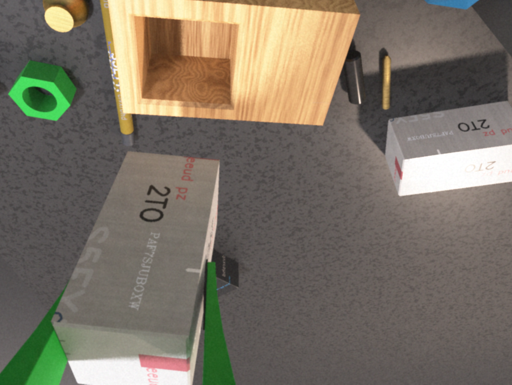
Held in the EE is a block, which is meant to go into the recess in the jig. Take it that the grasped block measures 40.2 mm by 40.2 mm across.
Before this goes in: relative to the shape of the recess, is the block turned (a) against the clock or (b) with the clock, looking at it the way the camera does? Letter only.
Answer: a
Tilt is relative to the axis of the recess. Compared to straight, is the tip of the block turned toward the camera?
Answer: No
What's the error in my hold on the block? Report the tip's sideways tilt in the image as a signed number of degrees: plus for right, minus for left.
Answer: 7°
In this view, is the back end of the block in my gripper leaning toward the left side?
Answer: Yes
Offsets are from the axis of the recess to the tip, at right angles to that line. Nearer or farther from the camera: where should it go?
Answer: nearer
